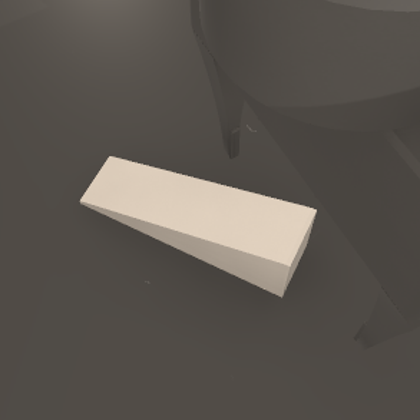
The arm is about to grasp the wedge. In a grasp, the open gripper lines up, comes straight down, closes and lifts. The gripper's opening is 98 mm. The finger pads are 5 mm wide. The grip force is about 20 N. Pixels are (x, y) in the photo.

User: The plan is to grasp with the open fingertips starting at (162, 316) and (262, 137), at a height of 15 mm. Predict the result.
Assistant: It's held firmly, and lifts cleanly.
